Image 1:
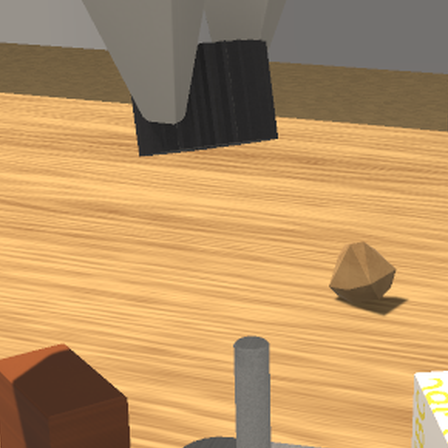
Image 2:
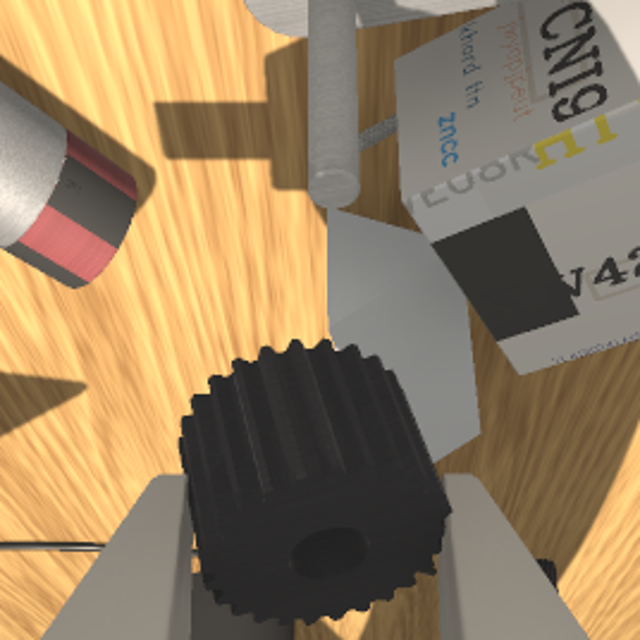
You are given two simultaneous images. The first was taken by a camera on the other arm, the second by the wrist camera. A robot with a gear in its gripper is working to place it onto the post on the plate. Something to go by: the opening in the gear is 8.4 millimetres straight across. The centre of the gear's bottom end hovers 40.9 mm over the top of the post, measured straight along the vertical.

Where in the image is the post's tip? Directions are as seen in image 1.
[251, 342]

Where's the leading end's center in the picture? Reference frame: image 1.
[208, 147]

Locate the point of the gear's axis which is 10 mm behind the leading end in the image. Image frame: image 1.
[201, 93]

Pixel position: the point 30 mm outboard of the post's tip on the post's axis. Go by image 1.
[248, 199]

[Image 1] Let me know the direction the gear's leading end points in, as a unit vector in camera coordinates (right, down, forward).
[0.13, 0.99, 0.11]

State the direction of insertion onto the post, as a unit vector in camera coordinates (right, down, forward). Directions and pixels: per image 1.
[0.02, 0.91, 0.41]

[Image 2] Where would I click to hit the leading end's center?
[293, 430]

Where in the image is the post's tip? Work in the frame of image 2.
[333, 191]

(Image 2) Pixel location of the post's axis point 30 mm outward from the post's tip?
[335, 376]

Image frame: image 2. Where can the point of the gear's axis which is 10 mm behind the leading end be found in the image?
[312, 497]

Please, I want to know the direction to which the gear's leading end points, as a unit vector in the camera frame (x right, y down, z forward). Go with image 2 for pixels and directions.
[-0.22, -0.78, 0.58]

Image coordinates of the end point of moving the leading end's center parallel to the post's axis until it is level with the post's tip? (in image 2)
[296, 159]

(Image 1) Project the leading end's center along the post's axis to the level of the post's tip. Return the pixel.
[215, 347]

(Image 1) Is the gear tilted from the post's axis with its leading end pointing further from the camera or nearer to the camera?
nearer

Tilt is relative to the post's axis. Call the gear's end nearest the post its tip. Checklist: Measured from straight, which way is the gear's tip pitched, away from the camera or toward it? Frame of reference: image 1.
The tip is pitched 17° toward the camera.

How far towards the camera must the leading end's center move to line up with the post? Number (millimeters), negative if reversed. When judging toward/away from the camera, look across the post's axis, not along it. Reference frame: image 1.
-2.0

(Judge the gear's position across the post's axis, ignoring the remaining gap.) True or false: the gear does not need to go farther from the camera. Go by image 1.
False

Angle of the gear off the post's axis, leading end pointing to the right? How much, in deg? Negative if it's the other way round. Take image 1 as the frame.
+6

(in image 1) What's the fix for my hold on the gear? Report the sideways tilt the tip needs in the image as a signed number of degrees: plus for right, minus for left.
-6°

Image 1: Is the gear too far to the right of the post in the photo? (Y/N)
N

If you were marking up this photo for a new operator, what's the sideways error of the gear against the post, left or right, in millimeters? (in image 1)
Left, 7.2 mm
